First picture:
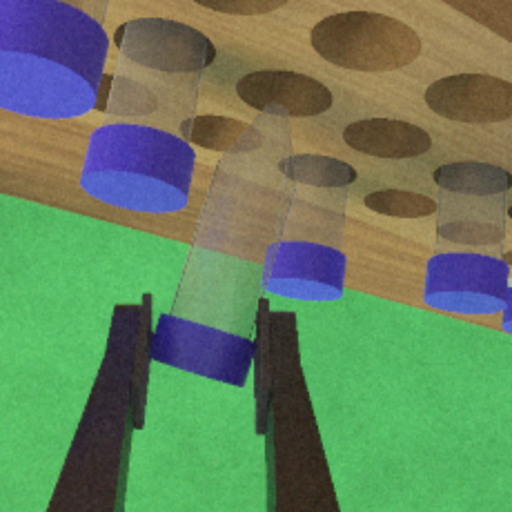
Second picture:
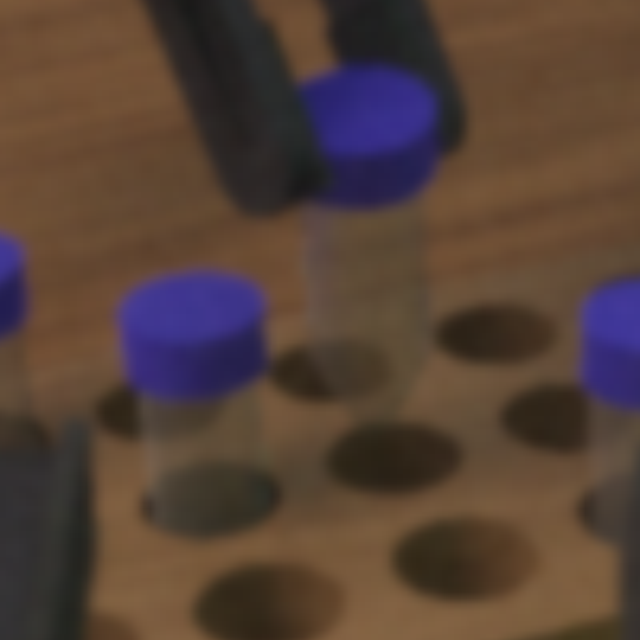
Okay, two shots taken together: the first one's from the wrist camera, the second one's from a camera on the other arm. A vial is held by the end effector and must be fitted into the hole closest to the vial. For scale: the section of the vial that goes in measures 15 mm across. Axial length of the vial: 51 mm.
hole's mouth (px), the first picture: (284, 94)
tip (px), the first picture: (277, 107)
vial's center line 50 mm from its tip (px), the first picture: (196, 368)
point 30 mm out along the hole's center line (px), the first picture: (262, 243)
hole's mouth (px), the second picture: (393, 457)
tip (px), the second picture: (372, 426)
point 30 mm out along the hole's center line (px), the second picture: (384, 255)
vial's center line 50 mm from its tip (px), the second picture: (359, 114)
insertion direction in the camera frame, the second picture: [0.06, 0.86, 0.50]
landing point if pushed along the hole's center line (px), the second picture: (374, 453)
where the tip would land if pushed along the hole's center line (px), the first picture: (280, 87)
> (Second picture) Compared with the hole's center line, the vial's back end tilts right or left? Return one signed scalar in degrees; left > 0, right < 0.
0
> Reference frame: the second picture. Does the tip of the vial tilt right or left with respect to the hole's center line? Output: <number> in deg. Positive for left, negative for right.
0
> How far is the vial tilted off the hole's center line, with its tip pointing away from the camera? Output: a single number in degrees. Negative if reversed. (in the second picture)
12
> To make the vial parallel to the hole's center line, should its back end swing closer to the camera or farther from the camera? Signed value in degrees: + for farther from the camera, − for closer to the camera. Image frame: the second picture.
12
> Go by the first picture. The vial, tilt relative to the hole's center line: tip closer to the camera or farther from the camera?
closer
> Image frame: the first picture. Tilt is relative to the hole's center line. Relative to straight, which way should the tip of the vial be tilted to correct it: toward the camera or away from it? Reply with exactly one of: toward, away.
away
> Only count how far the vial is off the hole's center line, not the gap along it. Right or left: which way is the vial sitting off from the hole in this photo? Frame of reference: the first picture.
left
